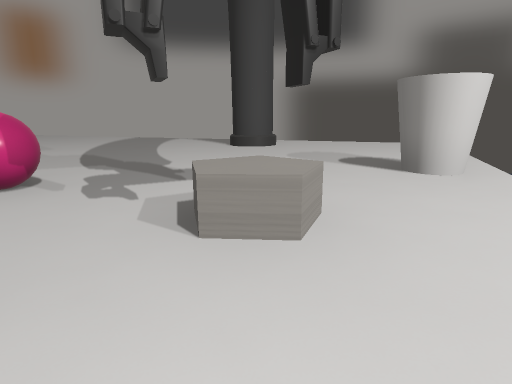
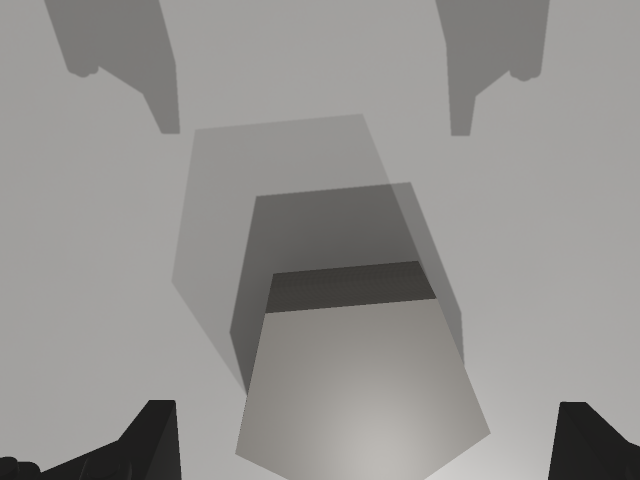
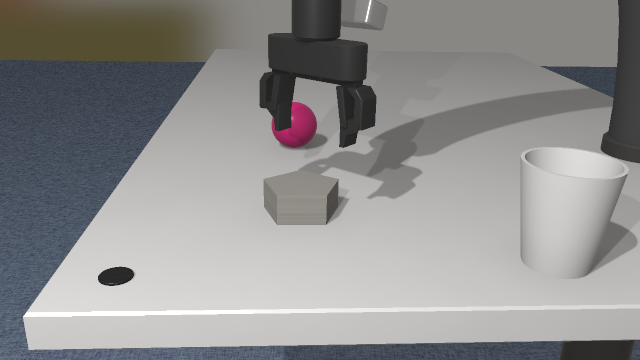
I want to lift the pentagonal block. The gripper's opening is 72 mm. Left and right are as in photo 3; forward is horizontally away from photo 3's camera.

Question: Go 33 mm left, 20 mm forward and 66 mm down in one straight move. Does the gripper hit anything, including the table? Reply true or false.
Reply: true
